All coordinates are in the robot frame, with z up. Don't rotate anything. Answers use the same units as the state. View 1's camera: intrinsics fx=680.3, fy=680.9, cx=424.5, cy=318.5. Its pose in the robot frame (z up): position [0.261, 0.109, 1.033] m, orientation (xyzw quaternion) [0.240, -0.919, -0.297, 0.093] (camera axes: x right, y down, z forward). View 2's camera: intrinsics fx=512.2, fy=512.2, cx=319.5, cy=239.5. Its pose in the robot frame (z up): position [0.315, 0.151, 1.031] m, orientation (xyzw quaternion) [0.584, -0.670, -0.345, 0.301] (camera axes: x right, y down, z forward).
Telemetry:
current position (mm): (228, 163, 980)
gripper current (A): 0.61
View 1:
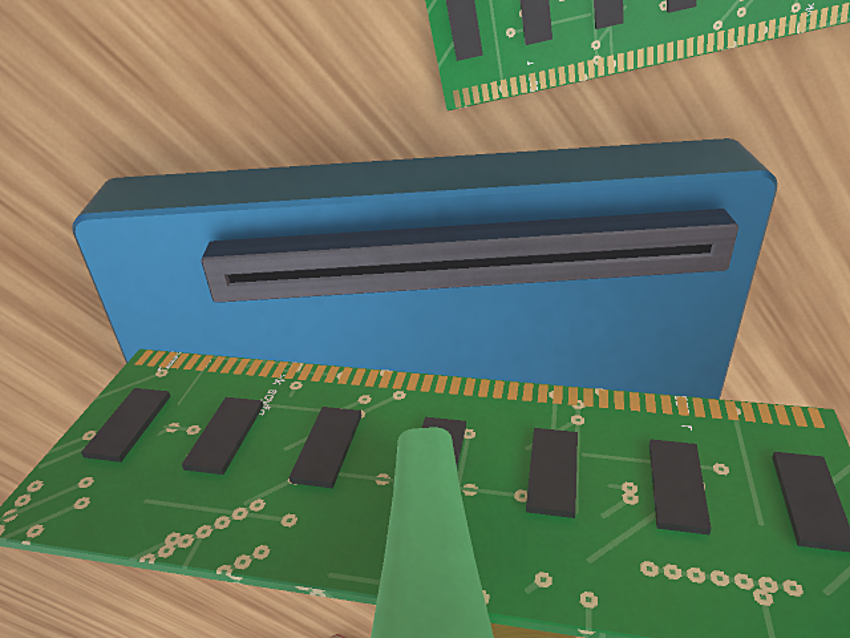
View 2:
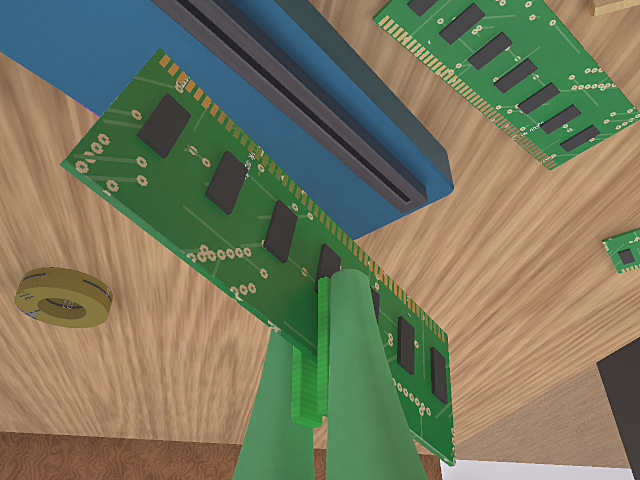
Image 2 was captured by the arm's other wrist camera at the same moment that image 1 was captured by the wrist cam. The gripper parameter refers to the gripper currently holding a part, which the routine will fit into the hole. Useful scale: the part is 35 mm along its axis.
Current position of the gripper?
(228, 163, 980)
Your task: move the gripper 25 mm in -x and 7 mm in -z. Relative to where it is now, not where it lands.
(-25, 0, -7)
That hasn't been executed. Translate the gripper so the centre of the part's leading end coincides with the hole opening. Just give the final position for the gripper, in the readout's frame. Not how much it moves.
(218, 168, 935)
